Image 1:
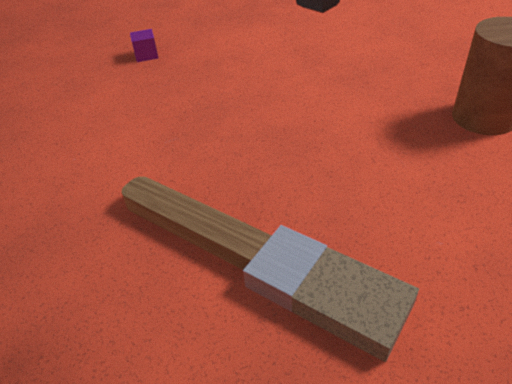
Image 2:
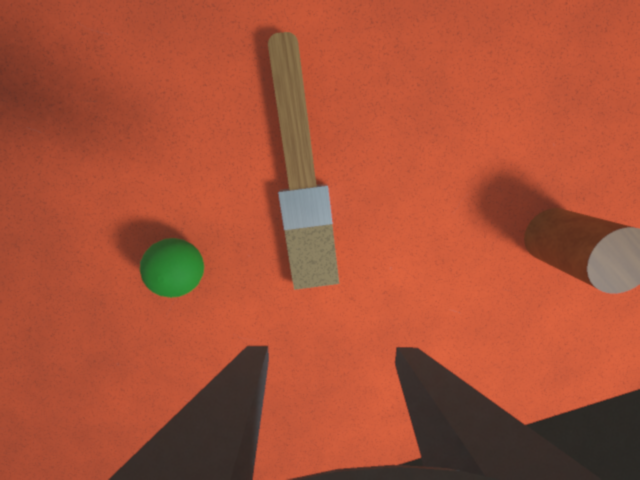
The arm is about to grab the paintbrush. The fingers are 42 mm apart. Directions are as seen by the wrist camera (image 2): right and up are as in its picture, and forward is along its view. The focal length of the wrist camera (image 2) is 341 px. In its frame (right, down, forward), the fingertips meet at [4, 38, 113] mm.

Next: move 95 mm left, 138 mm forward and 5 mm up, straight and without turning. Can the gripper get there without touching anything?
No.

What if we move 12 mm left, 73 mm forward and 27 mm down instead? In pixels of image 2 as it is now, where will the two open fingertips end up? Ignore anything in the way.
[266, 358] and [343, 359]

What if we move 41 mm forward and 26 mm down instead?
[282, 380] and [375, 381]

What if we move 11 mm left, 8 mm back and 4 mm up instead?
[228, 350] and [365, 351]

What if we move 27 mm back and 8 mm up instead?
[252, 356] and [419, 358]
